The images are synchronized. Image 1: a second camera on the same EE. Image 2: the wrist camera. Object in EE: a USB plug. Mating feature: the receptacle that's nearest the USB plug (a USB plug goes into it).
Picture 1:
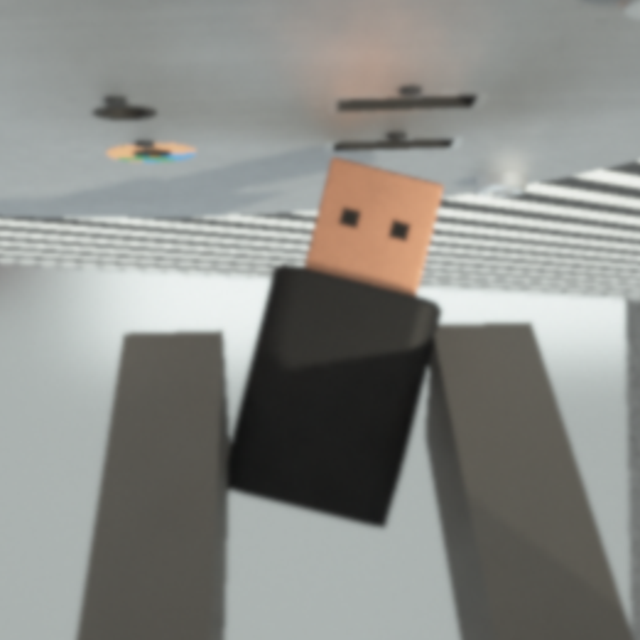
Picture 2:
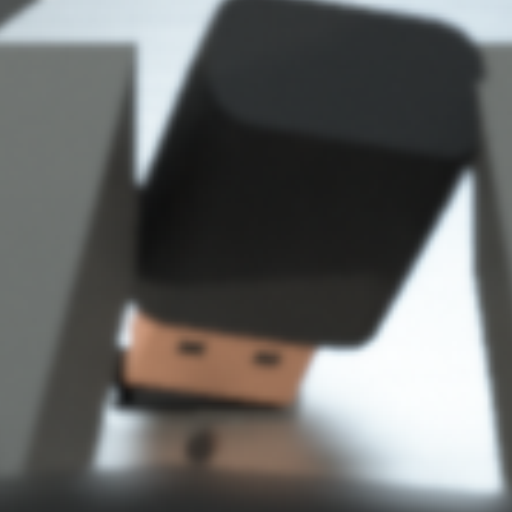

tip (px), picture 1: x=386, y=174
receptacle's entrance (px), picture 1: x=393, y=144
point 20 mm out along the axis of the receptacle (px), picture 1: x=397, y=335
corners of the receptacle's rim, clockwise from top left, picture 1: x=334, y=141, x=455, y=137, x=449, y=147, x=333, y=151
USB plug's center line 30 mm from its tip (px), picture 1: x=316, y=452
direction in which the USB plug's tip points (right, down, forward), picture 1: [0.24, -0.97, -0.03]
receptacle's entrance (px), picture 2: x=200, y=377
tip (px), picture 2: x=210, y=363
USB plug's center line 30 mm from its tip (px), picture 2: x=325, y=122
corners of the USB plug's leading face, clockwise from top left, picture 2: x=129, y=320, x=294, y=344, x=293, y=406, x=124, y=382
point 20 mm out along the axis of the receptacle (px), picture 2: x=190, y=219
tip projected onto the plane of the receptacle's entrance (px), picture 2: x=212, y=386
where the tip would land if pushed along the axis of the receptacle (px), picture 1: x=385, y=143
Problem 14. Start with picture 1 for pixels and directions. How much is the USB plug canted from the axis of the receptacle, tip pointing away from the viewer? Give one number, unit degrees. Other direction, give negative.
2
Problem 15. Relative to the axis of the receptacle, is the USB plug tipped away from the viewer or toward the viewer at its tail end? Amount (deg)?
toward, 2 degrees
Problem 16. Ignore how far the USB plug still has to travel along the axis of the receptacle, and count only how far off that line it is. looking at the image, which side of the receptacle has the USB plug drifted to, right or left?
left
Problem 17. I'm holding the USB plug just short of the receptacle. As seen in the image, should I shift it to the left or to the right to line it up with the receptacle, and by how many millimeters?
To the right, 0.8 mm
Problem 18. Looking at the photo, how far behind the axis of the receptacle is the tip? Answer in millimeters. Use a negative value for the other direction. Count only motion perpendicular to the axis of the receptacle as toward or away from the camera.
-0.8
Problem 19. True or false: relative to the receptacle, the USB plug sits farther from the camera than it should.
False
